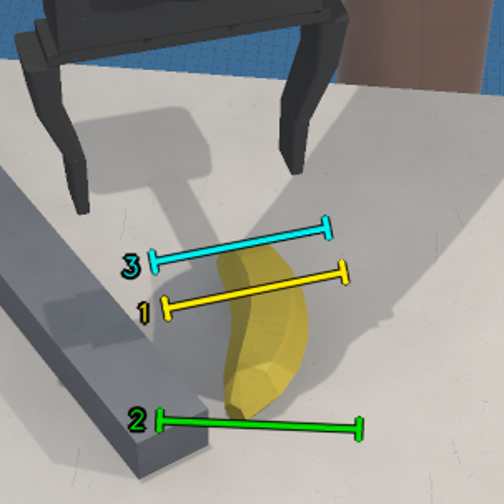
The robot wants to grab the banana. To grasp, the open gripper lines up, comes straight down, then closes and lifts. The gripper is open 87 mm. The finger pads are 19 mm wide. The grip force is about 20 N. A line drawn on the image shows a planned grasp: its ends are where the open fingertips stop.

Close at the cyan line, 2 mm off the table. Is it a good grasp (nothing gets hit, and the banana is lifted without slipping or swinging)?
No.
